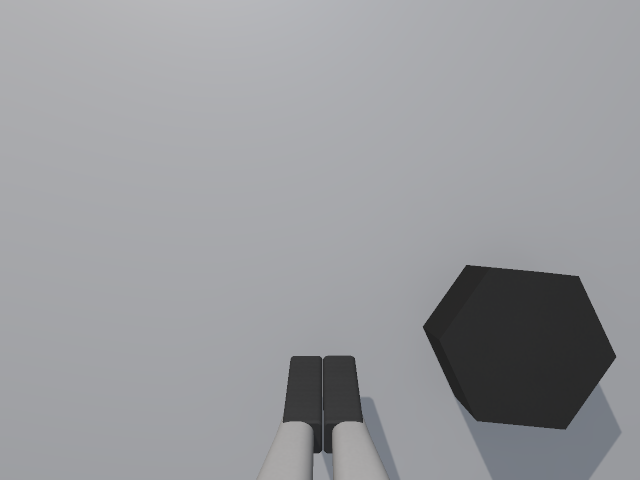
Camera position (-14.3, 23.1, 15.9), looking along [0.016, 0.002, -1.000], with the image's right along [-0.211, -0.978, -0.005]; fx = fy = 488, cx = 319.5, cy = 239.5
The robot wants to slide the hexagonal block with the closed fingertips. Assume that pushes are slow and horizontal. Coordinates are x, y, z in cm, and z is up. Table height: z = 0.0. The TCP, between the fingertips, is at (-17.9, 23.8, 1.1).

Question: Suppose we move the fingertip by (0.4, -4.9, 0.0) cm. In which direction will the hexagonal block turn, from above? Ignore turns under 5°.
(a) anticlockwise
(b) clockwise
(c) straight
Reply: b

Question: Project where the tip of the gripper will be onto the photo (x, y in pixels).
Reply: (477, 322)

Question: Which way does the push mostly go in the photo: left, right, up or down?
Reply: right

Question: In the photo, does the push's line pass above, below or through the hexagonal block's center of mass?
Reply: Above it

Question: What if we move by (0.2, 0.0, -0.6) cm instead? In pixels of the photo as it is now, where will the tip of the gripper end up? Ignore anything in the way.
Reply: (321, 356)
